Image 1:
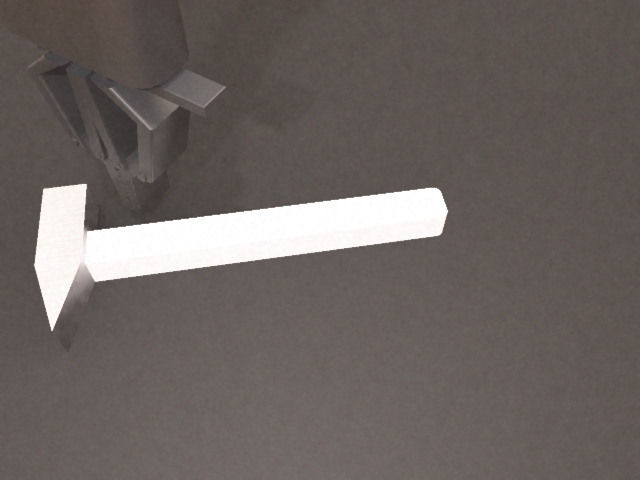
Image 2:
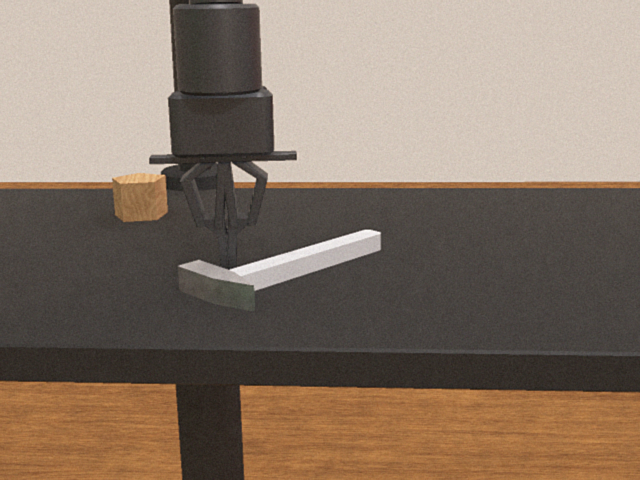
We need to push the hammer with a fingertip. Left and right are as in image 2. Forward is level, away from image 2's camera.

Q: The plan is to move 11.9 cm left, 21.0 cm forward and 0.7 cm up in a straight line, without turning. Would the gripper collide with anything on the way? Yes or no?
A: Yes
